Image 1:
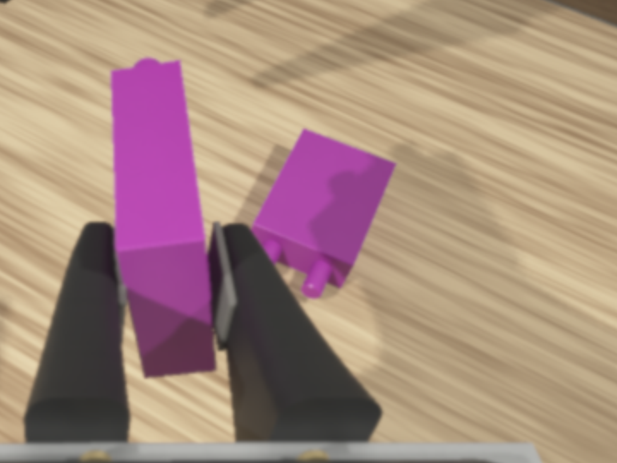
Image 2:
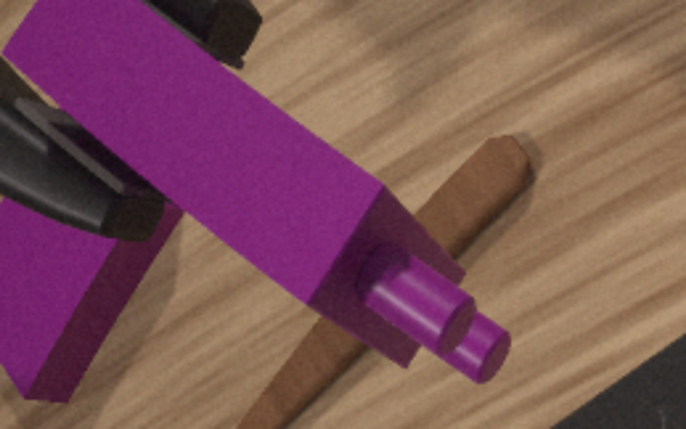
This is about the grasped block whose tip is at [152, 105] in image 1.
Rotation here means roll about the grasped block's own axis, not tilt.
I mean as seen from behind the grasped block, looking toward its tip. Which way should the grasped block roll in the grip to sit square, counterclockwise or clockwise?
clockwise
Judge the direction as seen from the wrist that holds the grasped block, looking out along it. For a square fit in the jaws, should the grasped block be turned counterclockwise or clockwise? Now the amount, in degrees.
12° clockwise
